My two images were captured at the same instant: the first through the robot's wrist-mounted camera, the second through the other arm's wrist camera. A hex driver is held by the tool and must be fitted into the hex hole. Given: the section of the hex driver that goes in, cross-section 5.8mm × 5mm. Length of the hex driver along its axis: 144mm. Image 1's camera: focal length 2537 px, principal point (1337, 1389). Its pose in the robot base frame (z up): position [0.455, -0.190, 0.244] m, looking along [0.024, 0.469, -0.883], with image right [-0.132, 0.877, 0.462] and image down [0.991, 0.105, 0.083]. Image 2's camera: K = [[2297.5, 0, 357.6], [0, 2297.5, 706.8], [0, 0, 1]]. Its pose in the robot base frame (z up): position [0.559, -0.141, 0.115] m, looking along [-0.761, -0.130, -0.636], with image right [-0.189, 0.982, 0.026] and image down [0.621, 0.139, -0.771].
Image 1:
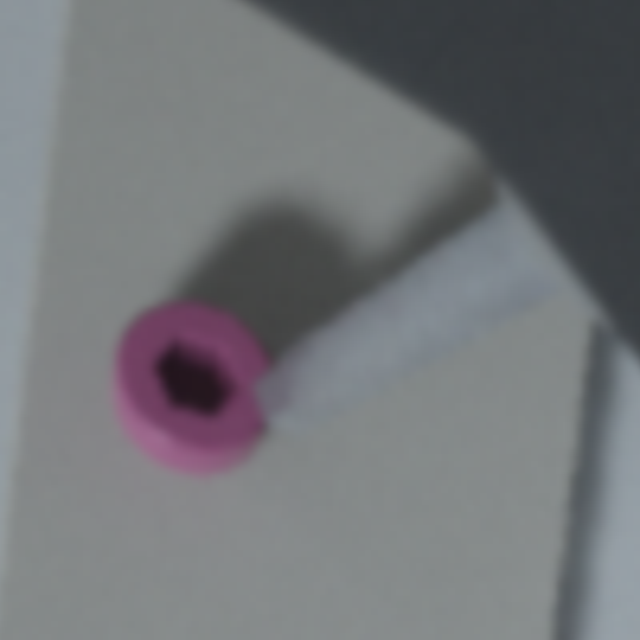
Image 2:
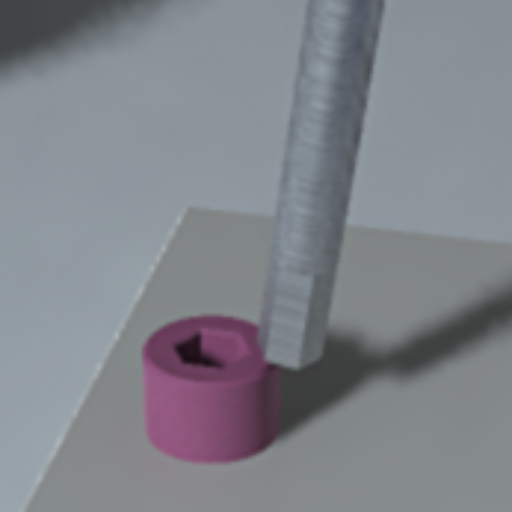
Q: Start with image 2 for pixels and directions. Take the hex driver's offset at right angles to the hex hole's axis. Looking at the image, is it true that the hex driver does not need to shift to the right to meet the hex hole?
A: Yes

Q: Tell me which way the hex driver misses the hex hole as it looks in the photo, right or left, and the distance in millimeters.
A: Right, 7 millimeters

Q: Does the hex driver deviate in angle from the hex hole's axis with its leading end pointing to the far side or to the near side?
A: Far side

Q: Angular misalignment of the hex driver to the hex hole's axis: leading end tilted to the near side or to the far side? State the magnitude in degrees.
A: Far side, 5.7 degrees

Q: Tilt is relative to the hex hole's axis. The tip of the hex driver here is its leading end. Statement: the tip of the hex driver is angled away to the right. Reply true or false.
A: false

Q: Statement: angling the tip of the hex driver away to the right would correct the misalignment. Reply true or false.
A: true

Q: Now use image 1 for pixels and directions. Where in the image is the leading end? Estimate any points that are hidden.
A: (288, 398)

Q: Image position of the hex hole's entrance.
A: (197, 375)

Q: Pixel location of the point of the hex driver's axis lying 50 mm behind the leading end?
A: (468, 286)

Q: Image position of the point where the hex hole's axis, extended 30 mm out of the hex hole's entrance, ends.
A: (224, 261)

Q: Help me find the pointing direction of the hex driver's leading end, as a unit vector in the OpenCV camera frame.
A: [-0.57, -0.16, 0.80]

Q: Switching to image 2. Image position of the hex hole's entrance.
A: (211, 348)

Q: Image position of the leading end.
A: (288, 352)

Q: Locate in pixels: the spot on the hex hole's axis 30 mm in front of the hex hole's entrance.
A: (205, 14)

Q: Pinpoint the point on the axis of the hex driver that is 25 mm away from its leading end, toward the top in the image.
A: (330, 95)

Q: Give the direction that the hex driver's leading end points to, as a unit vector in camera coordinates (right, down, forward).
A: [-0.15, 0.70, 0.70]

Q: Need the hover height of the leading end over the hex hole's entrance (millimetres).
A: 1 mm

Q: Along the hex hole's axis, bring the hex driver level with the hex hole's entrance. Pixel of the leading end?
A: (288, 357)

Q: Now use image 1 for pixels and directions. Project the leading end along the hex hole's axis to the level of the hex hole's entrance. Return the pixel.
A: (287, 400)
